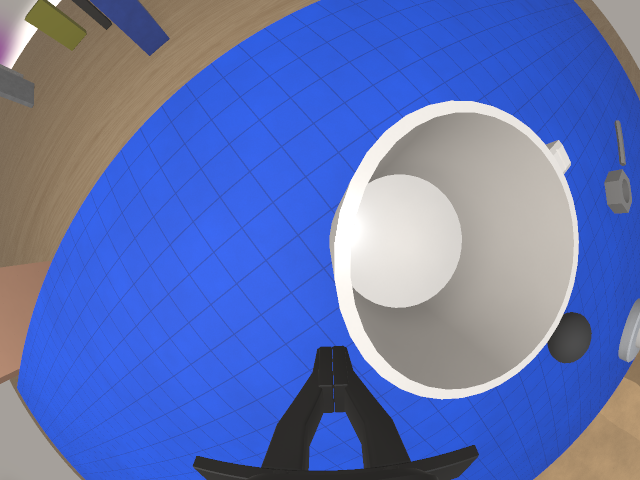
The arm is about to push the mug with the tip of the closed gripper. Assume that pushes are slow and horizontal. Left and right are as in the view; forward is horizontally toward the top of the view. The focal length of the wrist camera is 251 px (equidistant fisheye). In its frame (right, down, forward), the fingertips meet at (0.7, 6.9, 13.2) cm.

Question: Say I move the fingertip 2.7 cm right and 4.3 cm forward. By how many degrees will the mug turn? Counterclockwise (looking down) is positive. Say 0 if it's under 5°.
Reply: 0

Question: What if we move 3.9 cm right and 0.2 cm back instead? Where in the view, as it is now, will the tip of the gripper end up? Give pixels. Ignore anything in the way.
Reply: (399, 360)

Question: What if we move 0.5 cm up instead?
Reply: (332, 365)
